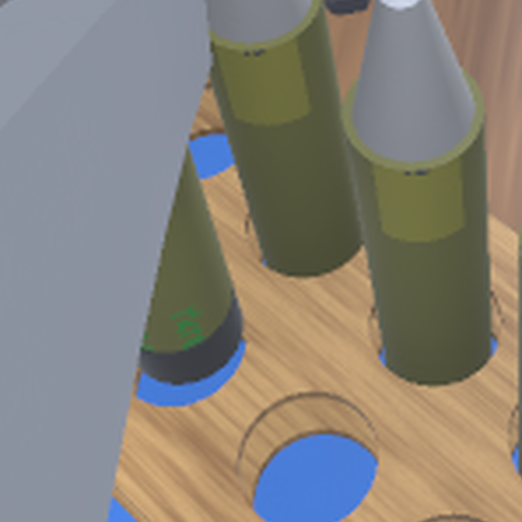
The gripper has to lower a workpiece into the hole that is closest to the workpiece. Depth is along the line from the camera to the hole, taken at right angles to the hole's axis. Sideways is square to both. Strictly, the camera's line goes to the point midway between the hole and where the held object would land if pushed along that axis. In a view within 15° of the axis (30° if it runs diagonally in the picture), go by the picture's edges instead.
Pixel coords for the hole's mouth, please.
(180, 342)
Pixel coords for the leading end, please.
(187, 334)
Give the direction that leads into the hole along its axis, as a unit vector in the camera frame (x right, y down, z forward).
[0.04, 0.64, 0.77]
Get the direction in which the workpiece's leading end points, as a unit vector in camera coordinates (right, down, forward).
[0.04, 0.66, 0.75]
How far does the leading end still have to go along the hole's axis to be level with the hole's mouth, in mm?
3 mm
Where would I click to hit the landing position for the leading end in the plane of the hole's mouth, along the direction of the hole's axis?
(191, 342)
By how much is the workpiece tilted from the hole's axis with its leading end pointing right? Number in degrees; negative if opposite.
-1
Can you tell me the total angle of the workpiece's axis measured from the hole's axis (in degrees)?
1
